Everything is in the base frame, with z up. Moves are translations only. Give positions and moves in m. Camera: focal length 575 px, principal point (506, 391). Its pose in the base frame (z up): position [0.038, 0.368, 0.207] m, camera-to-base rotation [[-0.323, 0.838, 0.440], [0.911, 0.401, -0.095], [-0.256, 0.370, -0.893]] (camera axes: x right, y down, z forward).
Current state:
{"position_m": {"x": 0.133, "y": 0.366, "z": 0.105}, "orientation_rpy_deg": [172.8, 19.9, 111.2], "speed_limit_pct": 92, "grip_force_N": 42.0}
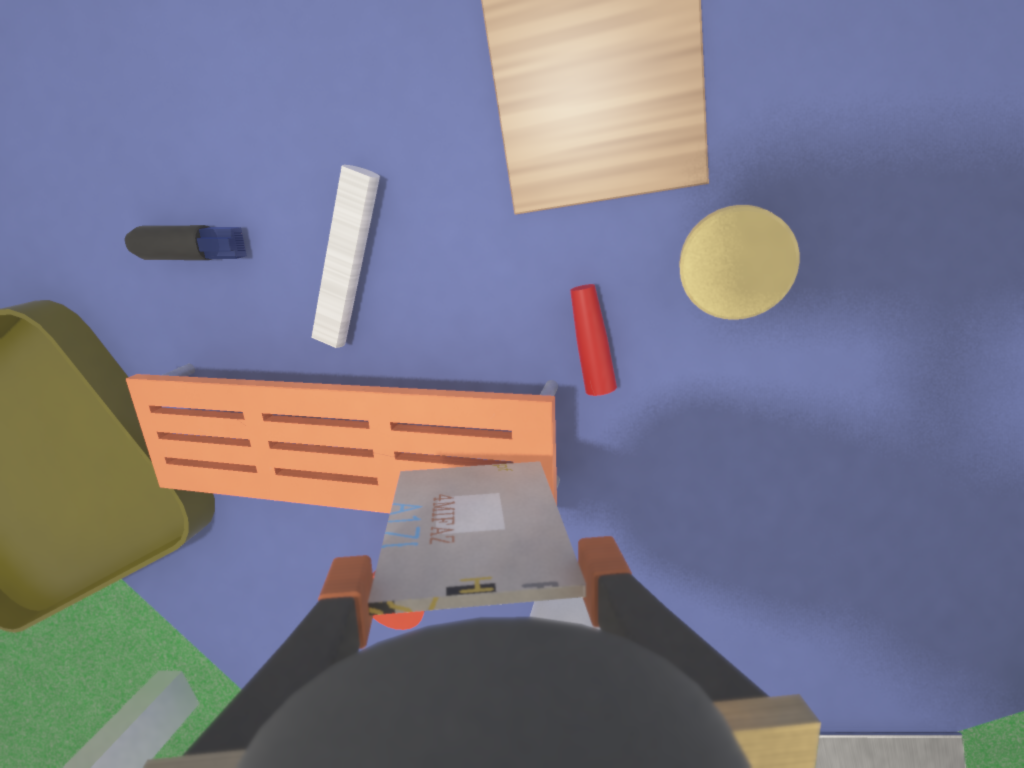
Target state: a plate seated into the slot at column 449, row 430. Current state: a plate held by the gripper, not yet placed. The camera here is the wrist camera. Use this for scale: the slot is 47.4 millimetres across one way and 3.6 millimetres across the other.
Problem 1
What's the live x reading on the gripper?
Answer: 0.133
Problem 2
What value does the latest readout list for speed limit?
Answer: 92%
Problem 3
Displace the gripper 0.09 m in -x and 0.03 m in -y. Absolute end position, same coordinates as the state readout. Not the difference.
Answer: {"x": 0.043, "y": 0.336, "z": 0.105}
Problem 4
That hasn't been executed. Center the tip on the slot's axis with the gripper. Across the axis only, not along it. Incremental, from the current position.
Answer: {"x": 0.000, "y": -0.015, "z": 0.000}
